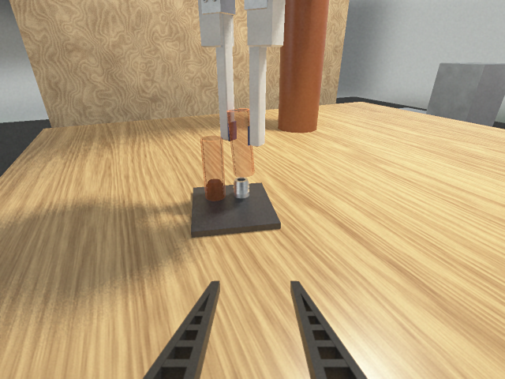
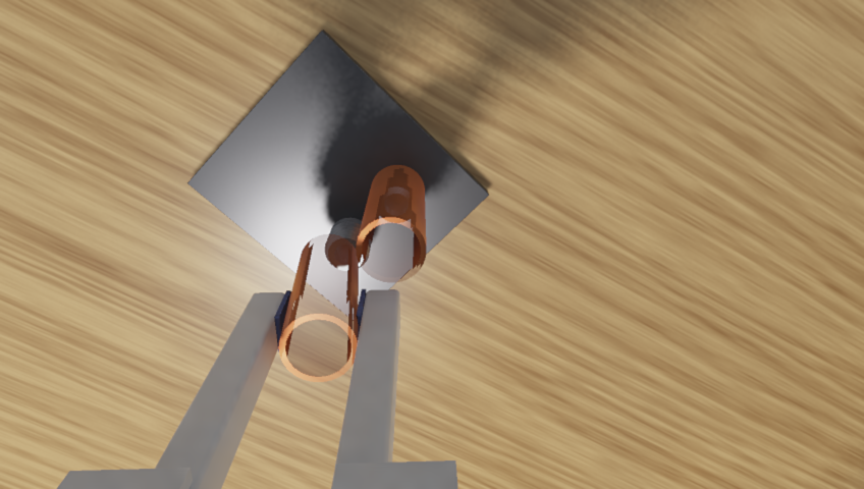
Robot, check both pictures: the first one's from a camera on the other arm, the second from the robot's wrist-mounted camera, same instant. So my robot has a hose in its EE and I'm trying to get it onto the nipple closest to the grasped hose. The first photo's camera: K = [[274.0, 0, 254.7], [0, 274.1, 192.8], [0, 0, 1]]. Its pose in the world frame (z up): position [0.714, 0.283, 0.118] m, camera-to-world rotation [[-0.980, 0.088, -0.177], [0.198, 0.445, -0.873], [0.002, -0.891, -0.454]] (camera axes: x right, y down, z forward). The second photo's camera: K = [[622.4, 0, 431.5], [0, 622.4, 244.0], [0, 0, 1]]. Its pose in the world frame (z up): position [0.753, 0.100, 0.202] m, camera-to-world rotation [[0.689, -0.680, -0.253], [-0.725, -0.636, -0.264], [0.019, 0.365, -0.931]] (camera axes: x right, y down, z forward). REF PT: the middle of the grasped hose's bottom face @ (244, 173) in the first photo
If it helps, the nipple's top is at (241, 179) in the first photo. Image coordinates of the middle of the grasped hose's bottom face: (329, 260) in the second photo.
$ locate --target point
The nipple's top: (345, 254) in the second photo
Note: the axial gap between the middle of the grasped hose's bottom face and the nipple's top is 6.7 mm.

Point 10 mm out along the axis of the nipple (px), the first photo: (240, 168)
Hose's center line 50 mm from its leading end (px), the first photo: (238, 113)
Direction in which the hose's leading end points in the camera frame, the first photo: [0.08, 0.91, 0.41]
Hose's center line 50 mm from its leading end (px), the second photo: (319, 343)
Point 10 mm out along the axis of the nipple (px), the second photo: (342, 267)
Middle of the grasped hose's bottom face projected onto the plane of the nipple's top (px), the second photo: (332, 252)
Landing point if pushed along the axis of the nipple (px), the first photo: (244, 180)

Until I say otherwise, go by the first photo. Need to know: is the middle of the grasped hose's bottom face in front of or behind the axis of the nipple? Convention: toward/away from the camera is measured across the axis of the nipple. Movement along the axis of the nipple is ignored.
In front

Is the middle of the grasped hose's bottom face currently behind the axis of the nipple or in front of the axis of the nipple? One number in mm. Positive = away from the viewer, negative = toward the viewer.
-3.2

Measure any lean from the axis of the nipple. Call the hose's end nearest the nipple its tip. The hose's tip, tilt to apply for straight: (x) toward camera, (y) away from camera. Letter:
y

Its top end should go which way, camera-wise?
Toward the camera.

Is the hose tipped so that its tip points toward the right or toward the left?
Its tip points toward the right.

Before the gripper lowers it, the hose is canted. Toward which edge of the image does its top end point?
Left

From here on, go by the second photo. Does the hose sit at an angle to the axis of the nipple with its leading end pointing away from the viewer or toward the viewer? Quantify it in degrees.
Away, 2 degrees
